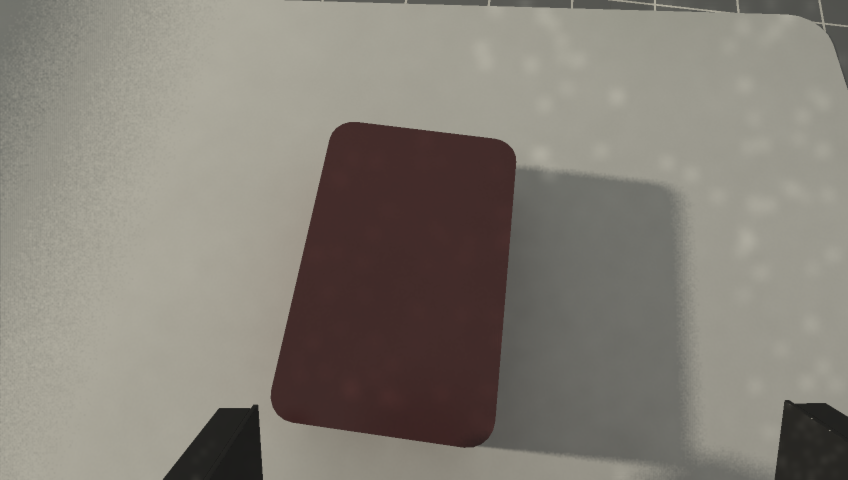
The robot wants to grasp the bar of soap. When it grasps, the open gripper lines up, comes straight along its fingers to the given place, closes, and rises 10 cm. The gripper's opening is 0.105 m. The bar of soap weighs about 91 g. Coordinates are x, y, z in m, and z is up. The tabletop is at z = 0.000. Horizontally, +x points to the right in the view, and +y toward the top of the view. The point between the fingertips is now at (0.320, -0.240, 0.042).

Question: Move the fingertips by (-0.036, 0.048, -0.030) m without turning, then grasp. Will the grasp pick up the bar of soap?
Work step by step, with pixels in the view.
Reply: Open fingertips: (186, 271) and (545, 269)
Their height above the table: 0.012 m
Way in: clear.
The fingers overlap it by 0.022 m from their tips.
Width at the pads: 0.054 m
Once gripped, the pads press on it head-on.
Weight: about 91 g
Center of mass: (405, 278)
The pads can hold that.
Answer: Yes
